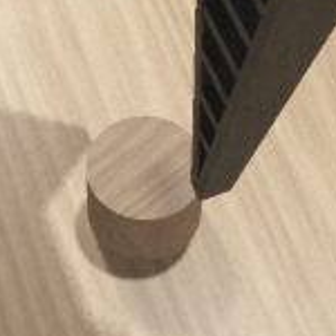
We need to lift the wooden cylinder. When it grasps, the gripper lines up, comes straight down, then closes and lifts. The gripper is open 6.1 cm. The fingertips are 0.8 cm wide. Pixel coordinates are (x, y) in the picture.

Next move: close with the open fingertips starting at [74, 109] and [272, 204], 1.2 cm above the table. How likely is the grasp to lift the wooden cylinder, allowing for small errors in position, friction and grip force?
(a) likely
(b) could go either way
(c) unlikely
b
